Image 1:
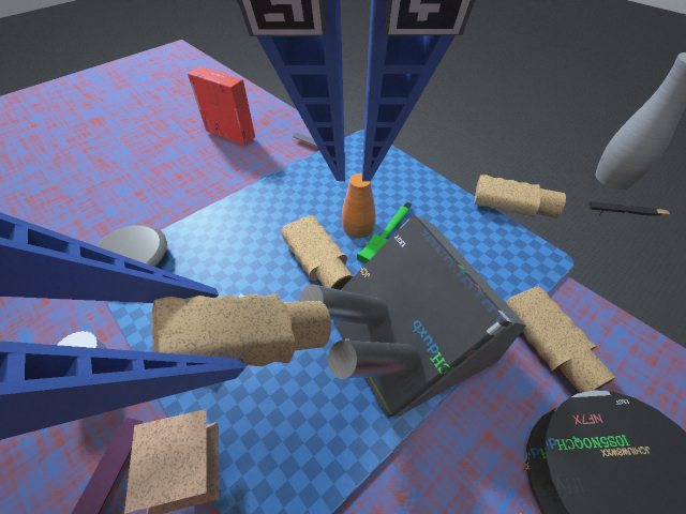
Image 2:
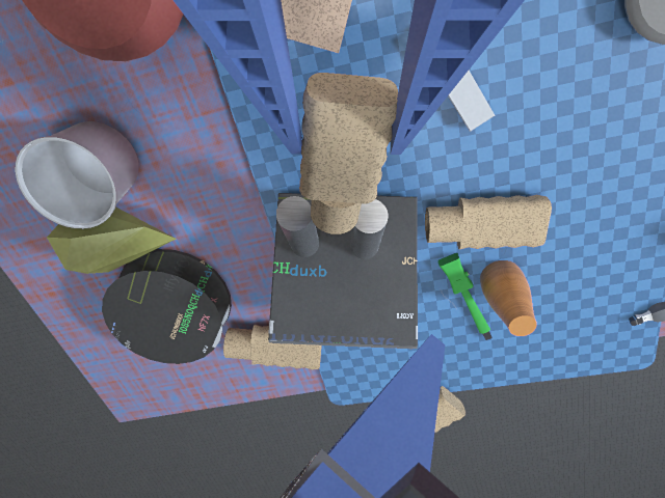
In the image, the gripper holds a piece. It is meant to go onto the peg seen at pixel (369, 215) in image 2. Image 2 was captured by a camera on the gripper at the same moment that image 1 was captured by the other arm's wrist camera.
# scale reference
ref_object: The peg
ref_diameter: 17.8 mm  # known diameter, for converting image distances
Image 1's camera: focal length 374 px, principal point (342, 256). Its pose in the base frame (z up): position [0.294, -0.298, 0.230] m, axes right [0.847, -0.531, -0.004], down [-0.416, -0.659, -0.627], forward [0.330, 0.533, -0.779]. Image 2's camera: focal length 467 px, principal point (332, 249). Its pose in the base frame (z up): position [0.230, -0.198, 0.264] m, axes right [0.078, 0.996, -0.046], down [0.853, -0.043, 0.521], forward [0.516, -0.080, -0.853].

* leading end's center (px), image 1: (319, 323)
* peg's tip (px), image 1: (310, 300)
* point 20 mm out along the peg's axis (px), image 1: (282, 296)
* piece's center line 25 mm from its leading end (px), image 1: (272, 327)
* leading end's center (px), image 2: (334, 214)
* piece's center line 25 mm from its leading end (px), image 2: (339, 180)
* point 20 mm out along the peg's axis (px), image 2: (372, 202)
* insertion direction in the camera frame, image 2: [0.03, 0.22, 0.98]
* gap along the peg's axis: 0.0048 m
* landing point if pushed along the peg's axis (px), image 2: (334, 217)
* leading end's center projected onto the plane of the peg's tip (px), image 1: (325, 324)
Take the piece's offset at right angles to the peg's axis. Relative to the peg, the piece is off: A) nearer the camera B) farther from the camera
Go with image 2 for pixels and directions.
A
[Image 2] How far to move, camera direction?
1.7 mm away from the camera.
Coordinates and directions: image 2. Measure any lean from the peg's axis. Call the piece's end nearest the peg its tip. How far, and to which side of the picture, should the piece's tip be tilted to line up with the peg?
5° to the right
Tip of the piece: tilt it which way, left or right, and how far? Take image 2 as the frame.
5° to the right
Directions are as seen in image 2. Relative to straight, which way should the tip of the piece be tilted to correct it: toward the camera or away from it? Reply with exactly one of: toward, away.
away
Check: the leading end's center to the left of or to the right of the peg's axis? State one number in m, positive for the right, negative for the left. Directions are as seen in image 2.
-0.0170
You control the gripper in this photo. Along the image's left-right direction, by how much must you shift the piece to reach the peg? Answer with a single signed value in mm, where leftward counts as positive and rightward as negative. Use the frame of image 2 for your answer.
-17.0 mm
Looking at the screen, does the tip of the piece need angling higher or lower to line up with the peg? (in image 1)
Lower
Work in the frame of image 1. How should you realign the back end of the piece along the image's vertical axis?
Tilt it up
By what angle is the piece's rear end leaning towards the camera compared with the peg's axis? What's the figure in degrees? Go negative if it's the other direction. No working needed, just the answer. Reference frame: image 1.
-18
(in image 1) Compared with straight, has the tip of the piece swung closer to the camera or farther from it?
closer
